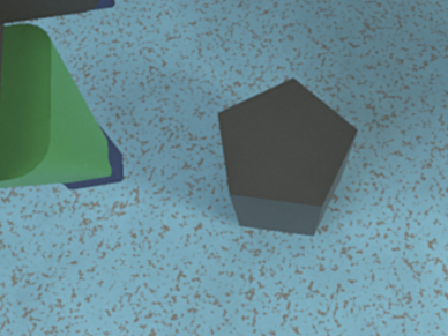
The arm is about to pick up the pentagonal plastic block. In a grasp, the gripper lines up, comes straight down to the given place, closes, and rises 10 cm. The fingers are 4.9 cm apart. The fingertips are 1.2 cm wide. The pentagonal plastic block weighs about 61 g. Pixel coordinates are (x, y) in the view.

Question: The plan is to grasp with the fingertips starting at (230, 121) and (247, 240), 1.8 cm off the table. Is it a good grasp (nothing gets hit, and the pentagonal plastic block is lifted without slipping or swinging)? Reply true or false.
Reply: true
